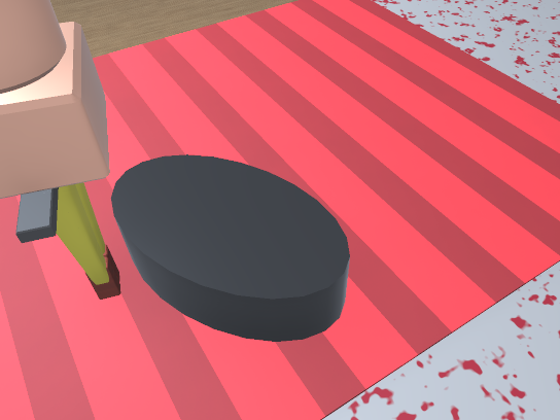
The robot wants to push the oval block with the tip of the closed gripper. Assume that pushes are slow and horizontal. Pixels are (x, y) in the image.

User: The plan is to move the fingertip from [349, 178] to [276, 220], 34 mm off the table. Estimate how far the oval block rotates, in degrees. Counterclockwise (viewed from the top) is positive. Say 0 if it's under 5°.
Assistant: -13
